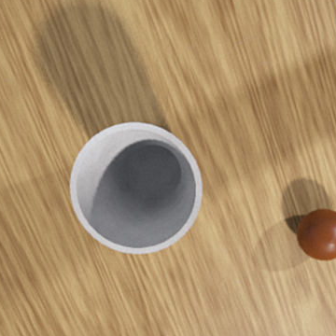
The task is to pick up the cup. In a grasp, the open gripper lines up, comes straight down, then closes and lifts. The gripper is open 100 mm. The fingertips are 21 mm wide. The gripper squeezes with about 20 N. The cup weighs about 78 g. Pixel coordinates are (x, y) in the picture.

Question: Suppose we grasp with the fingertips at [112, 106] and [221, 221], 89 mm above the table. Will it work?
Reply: Yes.
